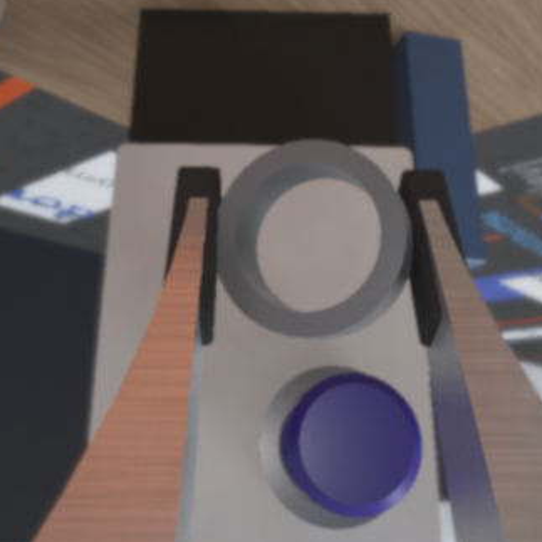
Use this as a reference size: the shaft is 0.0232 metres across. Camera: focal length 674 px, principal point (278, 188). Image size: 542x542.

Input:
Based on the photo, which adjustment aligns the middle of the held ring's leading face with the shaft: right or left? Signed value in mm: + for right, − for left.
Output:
5.6
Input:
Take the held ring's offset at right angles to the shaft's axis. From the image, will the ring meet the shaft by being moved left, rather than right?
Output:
No
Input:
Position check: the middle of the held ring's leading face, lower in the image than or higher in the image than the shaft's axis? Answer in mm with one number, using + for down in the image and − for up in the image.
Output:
-32.6
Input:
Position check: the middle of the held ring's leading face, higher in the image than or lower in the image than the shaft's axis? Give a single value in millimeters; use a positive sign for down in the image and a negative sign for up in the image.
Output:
-32.6
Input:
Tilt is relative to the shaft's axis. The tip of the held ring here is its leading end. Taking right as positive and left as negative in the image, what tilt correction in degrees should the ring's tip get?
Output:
-19.2°
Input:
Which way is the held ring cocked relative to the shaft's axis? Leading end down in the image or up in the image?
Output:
Up
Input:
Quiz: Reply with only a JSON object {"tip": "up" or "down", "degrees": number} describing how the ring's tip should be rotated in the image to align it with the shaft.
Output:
{"tip": "down", "degrees": 7.4}
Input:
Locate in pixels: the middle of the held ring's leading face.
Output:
(321, 245)
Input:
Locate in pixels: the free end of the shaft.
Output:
(356, 442)
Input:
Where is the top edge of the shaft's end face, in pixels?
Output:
(354, 383)
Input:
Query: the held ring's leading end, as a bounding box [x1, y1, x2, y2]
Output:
[237, 157, 413, 338]
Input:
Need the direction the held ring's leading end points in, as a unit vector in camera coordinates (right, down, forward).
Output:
[0.30, 0.22, 0.93]
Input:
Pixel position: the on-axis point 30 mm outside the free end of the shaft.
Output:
(390, 439)
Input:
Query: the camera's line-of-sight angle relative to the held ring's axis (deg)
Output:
16.1
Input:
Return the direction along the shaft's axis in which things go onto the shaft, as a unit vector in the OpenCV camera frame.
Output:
[-0.03, 0.36, 0.93]
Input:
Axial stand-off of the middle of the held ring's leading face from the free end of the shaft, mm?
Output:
Unclear from nearly end-on: roughly 0 to 12 mm. A side view would settle it.
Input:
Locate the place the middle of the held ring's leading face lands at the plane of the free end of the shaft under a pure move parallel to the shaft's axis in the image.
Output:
(319, 254)
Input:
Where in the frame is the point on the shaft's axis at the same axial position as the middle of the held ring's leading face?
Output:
(361, 442)
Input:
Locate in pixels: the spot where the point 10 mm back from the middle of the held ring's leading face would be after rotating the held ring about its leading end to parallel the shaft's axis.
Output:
(327, 228)
